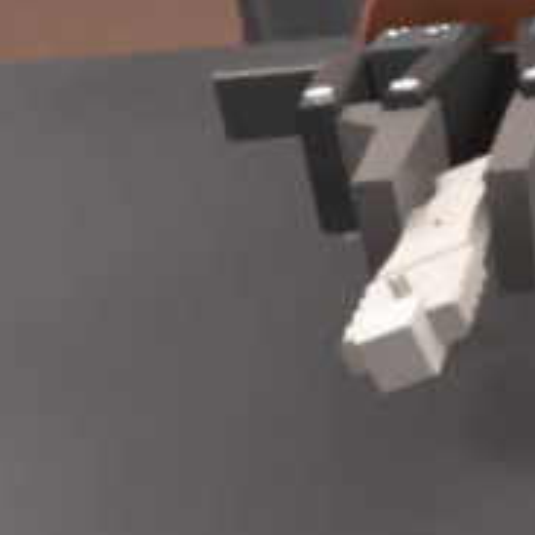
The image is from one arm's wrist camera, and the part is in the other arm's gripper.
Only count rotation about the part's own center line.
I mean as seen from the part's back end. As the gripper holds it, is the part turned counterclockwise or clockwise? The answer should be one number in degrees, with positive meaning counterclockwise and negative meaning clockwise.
-17

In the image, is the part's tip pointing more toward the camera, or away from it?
Toward
